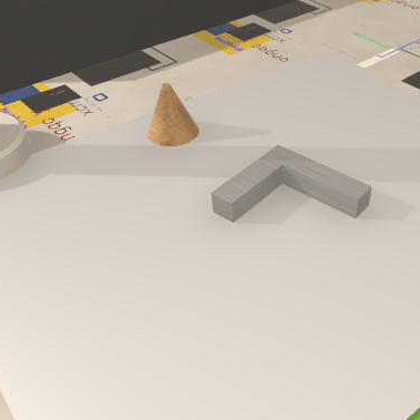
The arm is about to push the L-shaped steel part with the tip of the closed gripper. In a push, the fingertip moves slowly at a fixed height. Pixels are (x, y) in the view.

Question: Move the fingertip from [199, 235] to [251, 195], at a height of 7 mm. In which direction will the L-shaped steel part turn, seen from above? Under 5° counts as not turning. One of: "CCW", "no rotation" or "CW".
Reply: CW
